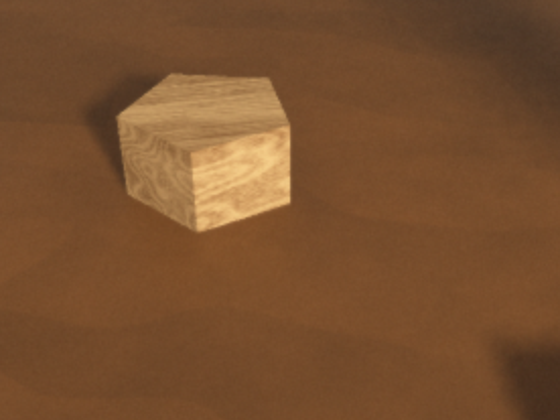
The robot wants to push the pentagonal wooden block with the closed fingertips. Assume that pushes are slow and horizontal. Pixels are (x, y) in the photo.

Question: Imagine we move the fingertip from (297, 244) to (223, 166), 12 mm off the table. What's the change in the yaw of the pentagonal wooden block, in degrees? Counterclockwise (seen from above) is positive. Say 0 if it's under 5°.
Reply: 0
